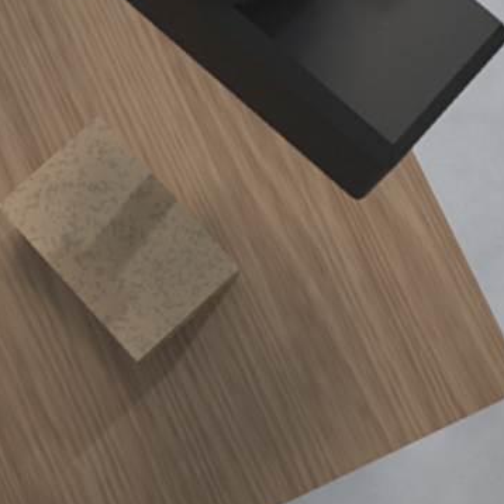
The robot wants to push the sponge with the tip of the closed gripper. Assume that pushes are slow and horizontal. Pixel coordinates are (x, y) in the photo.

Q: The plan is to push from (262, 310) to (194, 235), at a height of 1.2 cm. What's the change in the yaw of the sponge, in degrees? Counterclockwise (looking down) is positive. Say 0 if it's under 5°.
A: 18
